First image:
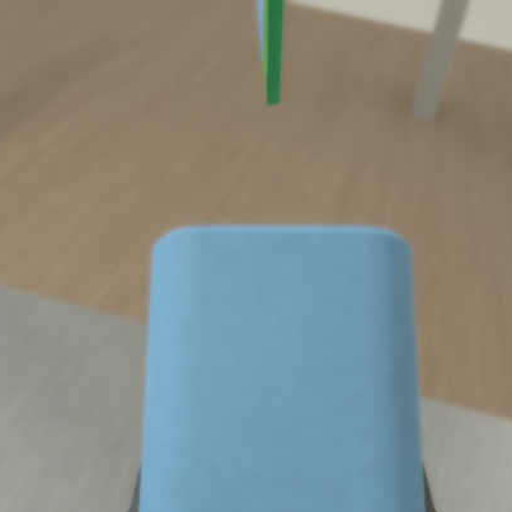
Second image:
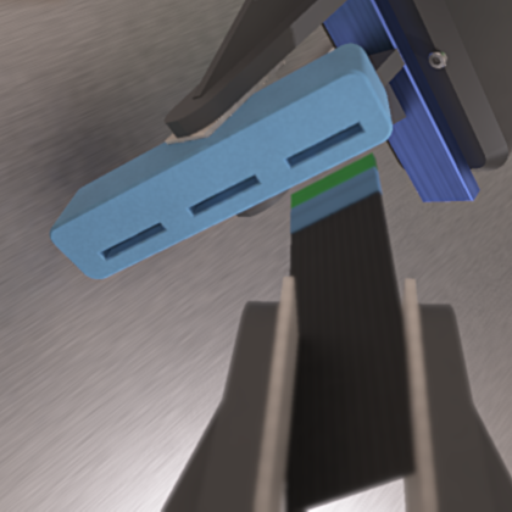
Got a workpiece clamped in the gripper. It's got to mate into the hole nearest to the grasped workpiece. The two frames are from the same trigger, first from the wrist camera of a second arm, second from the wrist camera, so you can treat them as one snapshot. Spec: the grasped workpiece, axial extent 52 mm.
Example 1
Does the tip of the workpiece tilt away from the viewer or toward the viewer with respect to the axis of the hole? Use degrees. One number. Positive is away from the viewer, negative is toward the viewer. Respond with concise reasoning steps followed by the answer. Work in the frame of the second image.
Tip at (332, 176)
50 mm back along its center line: (353, 474)
If it were straight, that would be at (329, 448)
The difference has a component of 27.9 px away from the viewer
At about 6.72 px/mm, that's 27.9 / 6.72 = 4.2 mm
Its back end leans asin(4.2 / 50) = 5° that way, so its tip points toward the viewer
Answer: -5
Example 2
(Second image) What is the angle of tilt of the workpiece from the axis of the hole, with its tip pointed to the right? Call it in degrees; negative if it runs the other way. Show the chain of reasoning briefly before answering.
Tip at (332, 176)
50 mm back along its center line: (353, 474)
If it were straight, that would be at (329, 448)
The difference has a component of 26.1 px to the right
At about 10.92 px/mm, that's 26.1 / 10.92 = 2.4 mm
Its back end leans asin(2.4 / 50) = 3° that way, so its tip points to the left
Answer: -3
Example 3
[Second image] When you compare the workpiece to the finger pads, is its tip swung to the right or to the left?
left
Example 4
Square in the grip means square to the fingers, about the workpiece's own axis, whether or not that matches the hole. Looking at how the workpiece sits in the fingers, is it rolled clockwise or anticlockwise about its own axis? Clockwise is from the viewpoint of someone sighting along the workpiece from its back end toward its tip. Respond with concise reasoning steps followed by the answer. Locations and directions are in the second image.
Across its tip, its midline runs from (292, 196) to (373, 155)
Square in the fingers, that would run from (285, 177) to (379, 175)
So it's rolled about 30° anticlockwise
Answer: anticlockwise
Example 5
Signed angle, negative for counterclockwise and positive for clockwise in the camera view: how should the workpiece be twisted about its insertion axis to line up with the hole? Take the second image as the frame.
2°
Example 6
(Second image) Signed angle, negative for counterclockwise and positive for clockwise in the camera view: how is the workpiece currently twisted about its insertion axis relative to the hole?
-2°
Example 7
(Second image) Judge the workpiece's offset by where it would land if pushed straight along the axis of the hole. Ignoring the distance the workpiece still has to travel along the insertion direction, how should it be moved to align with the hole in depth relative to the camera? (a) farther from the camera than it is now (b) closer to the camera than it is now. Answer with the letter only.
a
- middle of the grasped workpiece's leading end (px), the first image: (274, 52)
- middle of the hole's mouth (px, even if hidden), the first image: (245, 286)
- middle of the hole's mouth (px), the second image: (323, 145)
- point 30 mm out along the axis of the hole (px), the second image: (319, 236)
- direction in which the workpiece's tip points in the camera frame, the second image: [-0.06, -0.62, 0.79]
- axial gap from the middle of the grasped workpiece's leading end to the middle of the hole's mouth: 18.2 mm
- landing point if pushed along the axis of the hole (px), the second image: (333, 128)
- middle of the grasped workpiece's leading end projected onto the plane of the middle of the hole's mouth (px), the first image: (273, 273)
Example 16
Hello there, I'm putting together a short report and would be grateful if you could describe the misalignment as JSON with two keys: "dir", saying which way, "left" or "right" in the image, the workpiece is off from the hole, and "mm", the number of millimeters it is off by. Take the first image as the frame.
{"dir": "right", "mm": 2.1}
